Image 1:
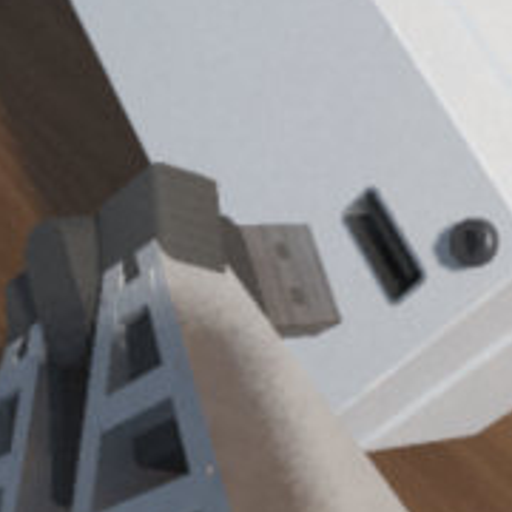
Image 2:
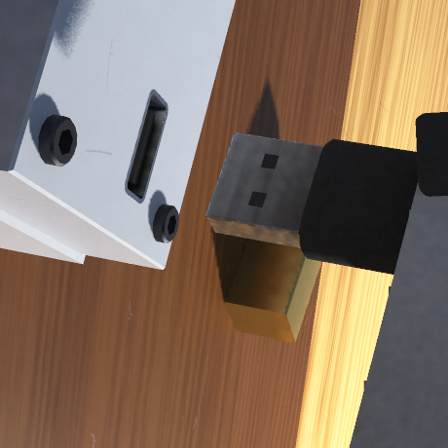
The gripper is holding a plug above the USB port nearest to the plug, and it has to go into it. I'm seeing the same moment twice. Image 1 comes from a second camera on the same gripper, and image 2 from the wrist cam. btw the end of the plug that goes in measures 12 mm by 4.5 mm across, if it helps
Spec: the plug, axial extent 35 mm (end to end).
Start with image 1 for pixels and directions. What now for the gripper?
Roll the plug 11° counterclockwise, as seen from its back end. Shift the plug 3.6 mm toward the top of the picture and 0.6 mm to the far side. Then guide it straight in.
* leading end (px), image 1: [313, 279]
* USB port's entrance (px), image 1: [382, 245]
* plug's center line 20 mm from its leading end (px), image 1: [173, 286]
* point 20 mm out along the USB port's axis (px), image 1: [255, 249]
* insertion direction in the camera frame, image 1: [0.87, -0.07, 0.49]
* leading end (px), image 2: [223, 182]
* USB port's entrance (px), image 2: [147, 147]
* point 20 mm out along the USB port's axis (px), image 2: [295, 171]
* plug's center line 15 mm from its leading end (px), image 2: [340, 201]
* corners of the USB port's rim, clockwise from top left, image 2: [152, 92], [166, 108], [141, 200], [125, 187]
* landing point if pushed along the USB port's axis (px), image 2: [135, 167]
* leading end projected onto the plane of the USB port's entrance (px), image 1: [386, 276]
